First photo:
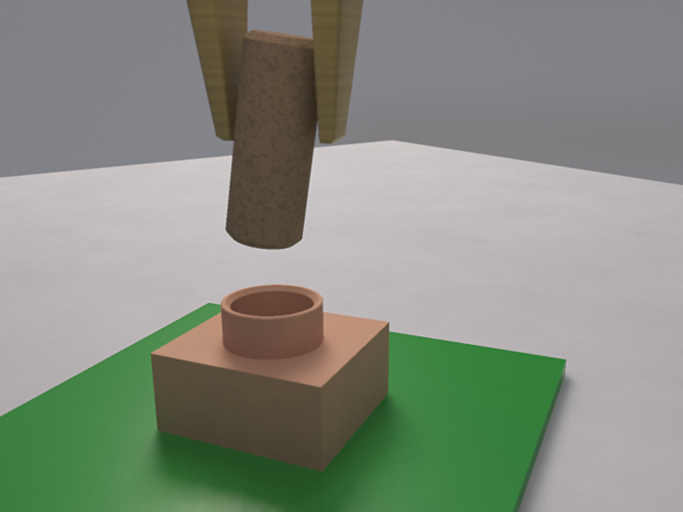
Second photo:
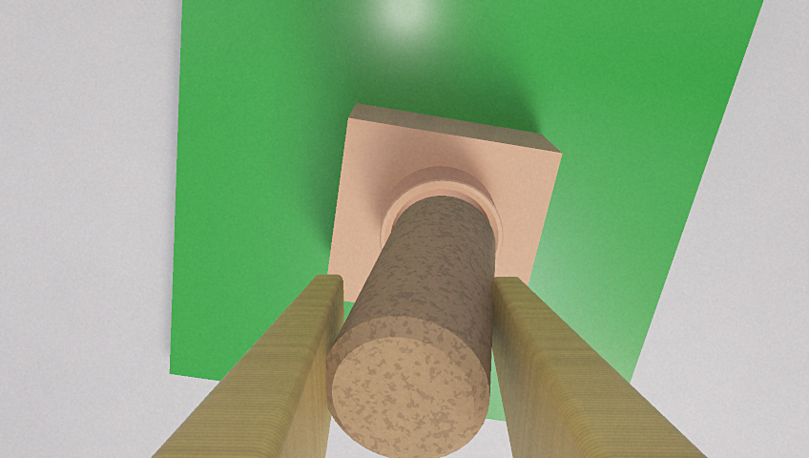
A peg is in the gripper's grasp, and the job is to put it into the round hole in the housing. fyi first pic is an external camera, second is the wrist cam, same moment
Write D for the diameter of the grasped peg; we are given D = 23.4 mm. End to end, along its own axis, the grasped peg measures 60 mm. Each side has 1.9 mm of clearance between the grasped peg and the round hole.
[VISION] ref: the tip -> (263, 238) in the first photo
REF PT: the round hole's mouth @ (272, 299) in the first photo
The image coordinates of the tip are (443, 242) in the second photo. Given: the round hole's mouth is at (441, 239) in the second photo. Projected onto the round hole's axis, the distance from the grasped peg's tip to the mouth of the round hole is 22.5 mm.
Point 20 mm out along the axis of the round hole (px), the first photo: (270, 240)
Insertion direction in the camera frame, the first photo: [0.00, 0.96, 0.28]
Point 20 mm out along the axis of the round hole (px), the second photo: (446, 270)
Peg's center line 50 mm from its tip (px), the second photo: (412, 360)
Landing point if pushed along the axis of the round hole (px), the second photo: (438, 211)
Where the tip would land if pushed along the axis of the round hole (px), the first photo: (266, 308)
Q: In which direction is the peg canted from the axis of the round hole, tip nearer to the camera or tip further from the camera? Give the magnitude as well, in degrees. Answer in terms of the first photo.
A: Further, 4°
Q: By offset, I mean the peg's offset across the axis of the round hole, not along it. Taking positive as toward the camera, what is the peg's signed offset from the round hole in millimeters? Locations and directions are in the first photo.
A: +7.8 mm
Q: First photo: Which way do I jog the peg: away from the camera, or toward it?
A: away
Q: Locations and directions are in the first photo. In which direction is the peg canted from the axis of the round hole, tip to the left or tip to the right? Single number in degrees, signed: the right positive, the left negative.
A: -8
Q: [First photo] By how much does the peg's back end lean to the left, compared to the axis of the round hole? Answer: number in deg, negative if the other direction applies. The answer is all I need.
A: -8
